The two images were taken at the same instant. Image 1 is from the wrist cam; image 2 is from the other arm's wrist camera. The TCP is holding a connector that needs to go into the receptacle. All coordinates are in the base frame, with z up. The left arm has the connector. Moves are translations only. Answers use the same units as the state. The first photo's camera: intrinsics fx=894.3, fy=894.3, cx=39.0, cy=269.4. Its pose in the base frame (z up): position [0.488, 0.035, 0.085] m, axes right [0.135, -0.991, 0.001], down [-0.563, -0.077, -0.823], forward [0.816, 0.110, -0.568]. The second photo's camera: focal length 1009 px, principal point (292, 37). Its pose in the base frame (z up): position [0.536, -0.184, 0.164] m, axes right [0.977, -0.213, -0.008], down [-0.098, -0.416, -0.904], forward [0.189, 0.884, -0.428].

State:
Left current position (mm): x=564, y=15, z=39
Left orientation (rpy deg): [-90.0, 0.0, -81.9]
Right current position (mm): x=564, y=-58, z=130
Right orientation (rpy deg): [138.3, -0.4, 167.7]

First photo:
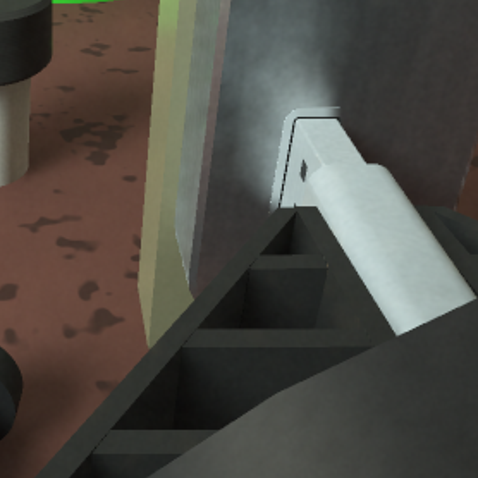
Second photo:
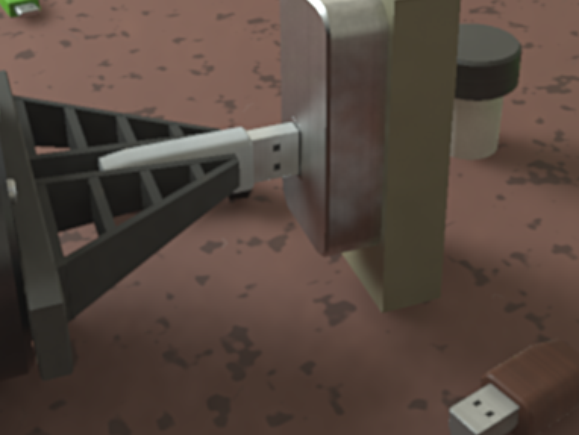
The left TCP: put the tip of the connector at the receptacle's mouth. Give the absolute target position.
x=564, y=15, z=39
